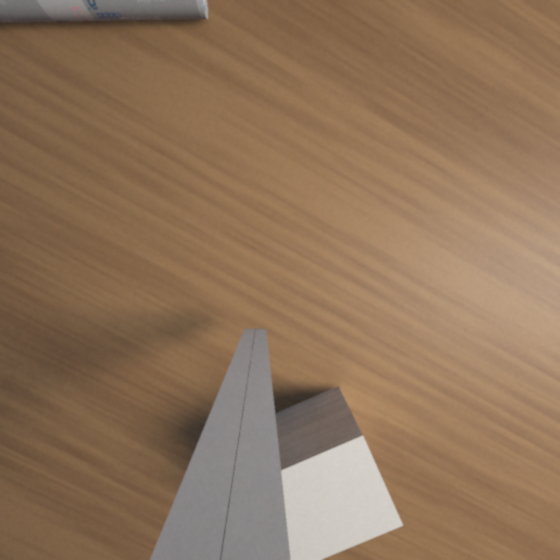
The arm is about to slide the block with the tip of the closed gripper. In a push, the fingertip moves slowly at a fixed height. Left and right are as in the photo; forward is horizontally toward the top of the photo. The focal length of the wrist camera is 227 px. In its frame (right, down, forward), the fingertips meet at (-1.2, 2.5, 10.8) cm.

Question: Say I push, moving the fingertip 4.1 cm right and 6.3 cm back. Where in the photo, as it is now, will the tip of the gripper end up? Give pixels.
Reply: (339, 454)

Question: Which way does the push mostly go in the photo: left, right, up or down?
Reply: down

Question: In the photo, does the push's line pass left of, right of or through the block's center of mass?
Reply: Right of it

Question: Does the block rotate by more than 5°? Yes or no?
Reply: Yes
